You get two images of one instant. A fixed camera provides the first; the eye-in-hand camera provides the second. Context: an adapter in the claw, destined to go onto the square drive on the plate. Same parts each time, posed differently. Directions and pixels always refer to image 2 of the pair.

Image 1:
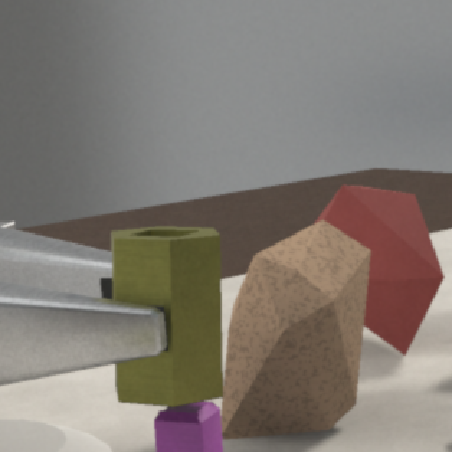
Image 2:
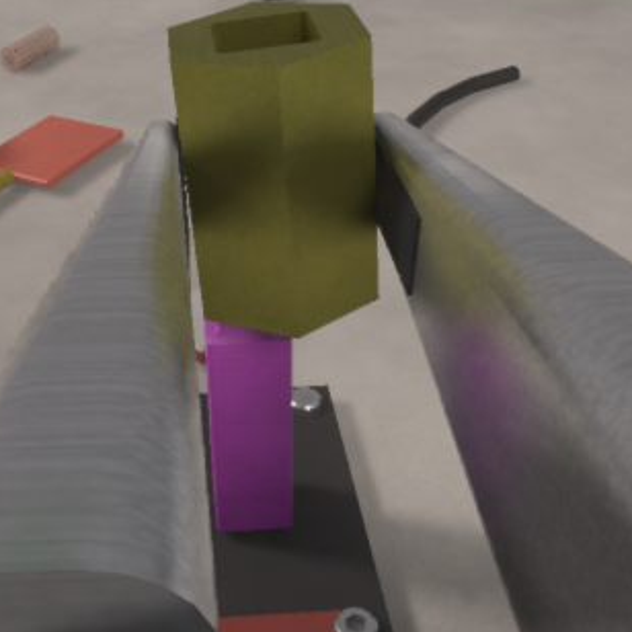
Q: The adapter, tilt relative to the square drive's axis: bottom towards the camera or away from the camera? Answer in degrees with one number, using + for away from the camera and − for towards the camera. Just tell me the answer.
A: -1
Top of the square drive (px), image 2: (245, 306)
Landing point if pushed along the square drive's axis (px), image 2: (284, 311)
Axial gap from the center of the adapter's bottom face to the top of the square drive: 4.9 mm

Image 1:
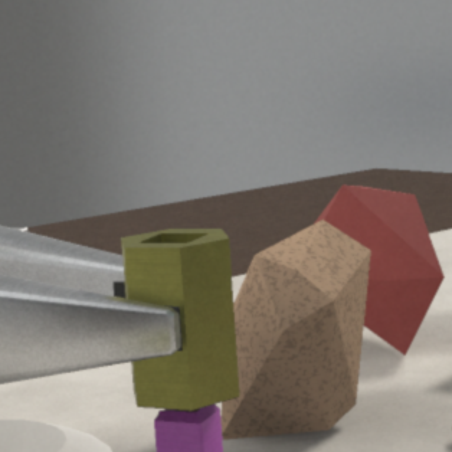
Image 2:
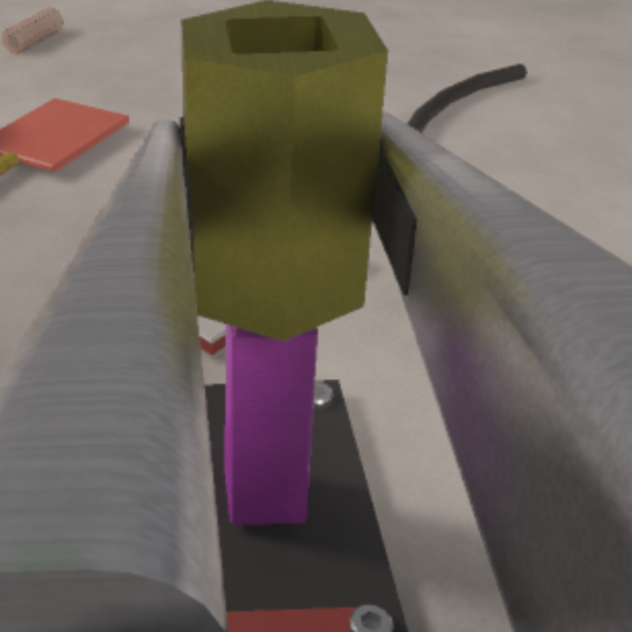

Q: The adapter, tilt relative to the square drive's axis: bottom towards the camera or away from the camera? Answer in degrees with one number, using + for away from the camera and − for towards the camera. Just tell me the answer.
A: 0
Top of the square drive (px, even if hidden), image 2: (270, 299)
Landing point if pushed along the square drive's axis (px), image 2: (270, 299)
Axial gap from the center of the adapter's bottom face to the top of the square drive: 3.0 mm

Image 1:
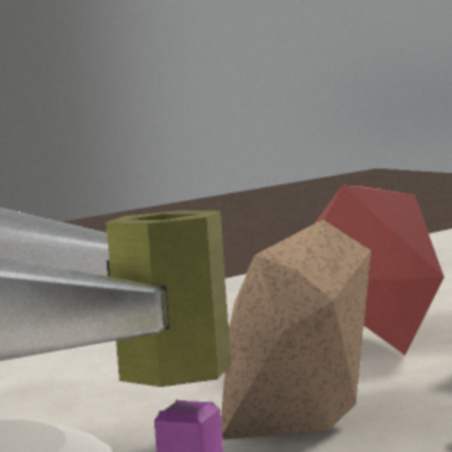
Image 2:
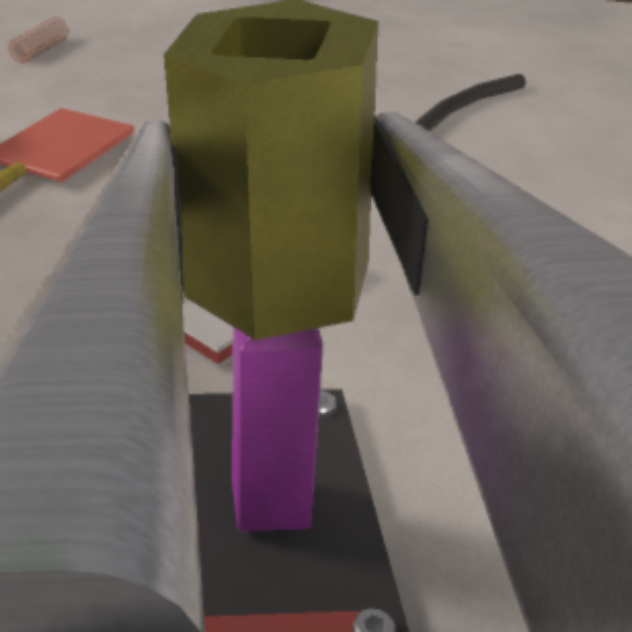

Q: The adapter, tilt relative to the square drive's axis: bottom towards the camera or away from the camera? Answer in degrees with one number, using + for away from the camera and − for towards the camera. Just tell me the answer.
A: 2
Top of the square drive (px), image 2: (277, 314)
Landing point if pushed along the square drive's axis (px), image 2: (276, 323)
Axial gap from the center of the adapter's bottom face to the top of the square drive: 7.8 mm

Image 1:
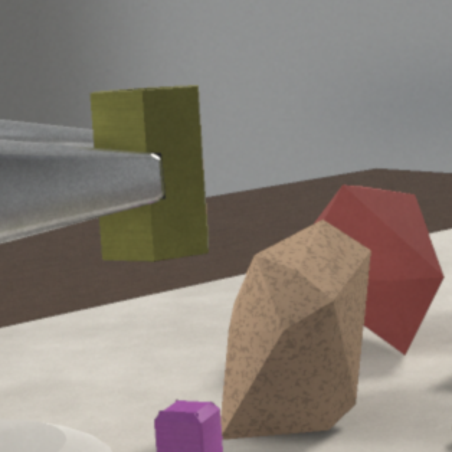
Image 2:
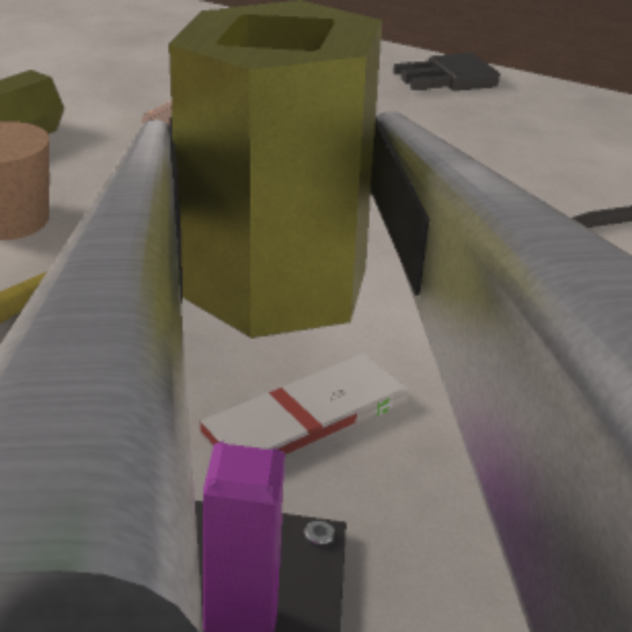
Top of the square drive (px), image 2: (244, 463)
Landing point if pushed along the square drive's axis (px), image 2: (267, 479)
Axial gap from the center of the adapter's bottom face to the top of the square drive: 38.8 mm

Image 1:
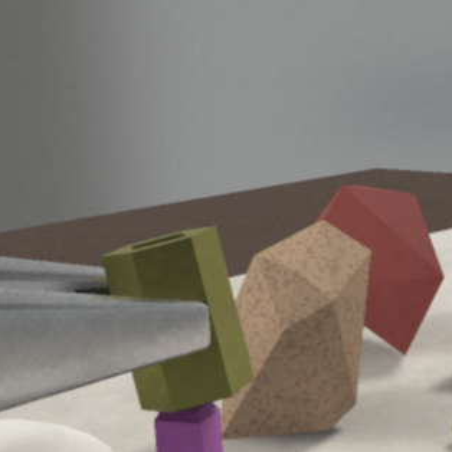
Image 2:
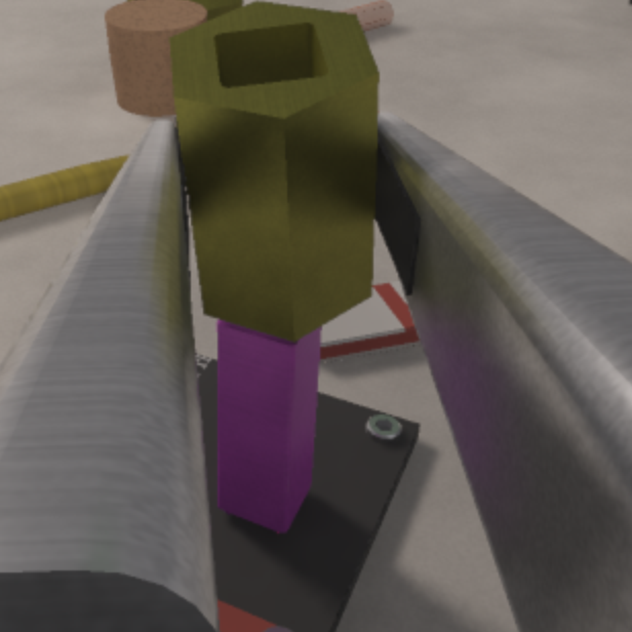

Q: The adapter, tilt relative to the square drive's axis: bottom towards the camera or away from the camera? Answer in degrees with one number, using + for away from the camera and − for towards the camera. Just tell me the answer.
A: 11
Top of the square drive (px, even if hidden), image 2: (271, 301)
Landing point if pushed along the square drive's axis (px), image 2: (280, 289)
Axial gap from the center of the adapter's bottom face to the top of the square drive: 3.0 mm

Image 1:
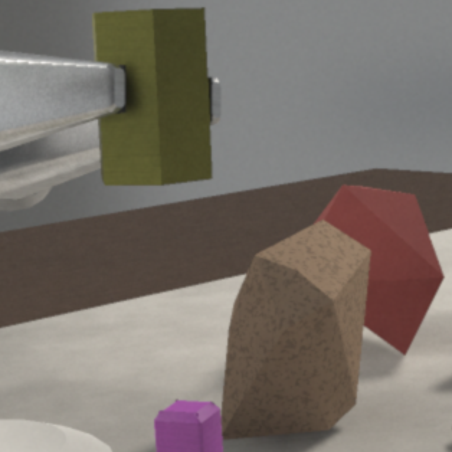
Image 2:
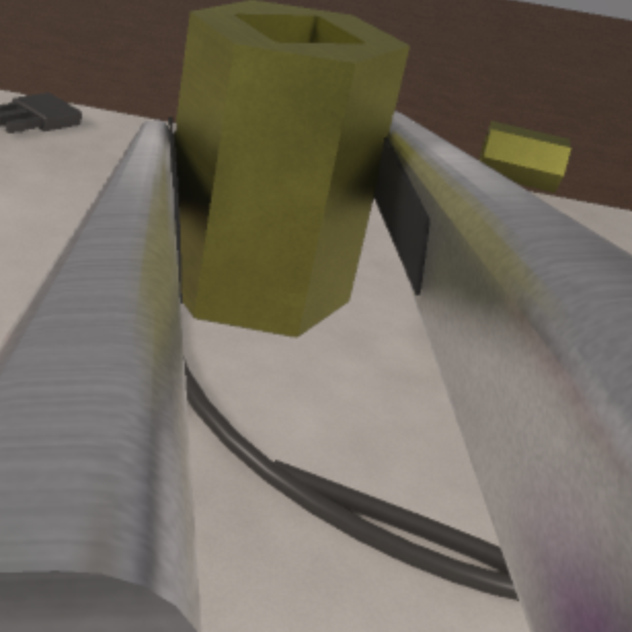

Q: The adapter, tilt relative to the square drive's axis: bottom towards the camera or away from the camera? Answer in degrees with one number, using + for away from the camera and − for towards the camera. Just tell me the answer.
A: 0
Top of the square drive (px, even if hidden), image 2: (154, 571)
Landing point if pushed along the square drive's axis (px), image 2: (193, 564)
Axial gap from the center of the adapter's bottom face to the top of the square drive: 56.5 mm
